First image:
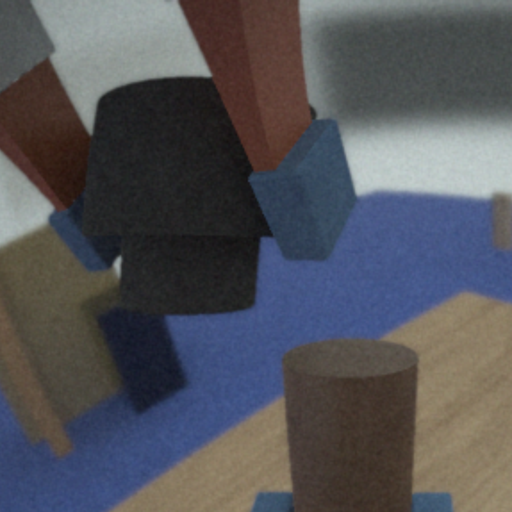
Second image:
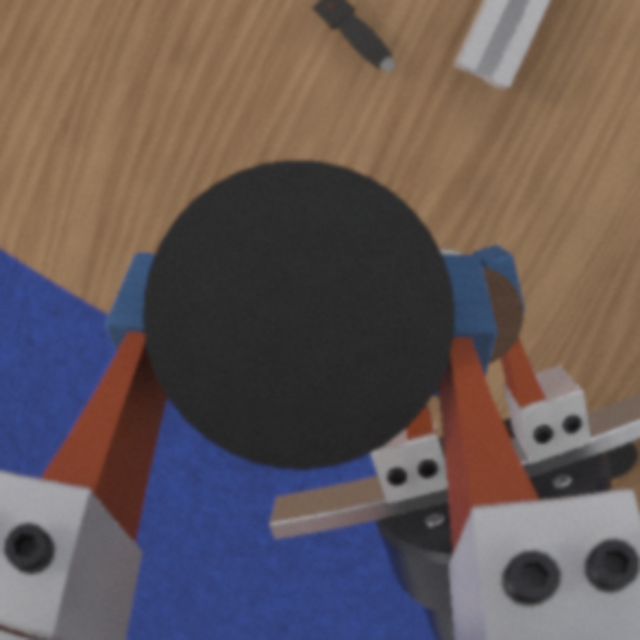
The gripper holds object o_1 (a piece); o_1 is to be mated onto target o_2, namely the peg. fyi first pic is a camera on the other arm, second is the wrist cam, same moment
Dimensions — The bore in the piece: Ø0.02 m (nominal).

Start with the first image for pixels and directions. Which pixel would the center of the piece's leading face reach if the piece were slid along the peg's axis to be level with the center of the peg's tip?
[190, 336]

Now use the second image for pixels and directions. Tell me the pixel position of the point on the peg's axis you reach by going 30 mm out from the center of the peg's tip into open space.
[517, 350]

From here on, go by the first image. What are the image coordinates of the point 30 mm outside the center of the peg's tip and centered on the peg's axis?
[352, 135]

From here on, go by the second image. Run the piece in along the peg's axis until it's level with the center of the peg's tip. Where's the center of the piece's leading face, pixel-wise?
[304, 300]

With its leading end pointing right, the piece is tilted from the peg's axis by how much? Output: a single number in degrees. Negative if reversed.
-5.2

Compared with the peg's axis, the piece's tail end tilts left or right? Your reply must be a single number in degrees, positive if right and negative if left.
5.2

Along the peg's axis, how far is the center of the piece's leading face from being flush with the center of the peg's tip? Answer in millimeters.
5.8 mm

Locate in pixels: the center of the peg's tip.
[474, 317]

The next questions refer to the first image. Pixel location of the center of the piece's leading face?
[187, 303]

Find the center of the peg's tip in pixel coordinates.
[350, 355]

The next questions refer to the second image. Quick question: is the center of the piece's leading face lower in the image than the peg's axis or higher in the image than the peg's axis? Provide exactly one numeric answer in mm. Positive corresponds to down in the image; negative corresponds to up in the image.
-3.5

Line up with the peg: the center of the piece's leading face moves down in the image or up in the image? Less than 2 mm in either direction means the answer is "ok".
down

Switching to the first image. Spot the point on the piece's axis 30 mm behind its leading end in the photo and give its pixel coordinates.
[203, 128]

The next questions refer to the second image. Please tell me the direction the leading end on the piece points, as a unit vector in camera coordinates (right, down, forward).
[-0.09, 0.13, 0.99]

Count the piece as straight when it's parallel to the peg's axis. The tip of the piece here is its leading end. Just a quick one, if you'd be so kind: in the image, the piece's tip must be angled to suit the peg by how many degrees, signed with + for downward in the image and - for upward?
-4.8°

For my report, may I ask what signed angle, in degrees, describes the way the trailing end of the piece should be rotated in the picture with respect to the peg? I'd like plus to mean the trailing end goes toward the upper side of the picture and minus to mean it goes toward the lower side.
-4.8°

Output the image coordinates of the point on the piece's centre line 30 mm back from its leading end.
[298, 315]

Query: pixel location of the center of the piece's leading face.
[301, 304]

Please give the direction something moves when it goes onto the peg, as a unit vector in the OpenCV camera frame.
[0.00, 0.05, 1.00]

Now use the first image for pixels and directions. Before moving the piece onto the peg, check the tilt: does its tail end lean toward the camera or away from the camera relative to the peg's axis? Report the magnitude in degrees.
away, 1.2°
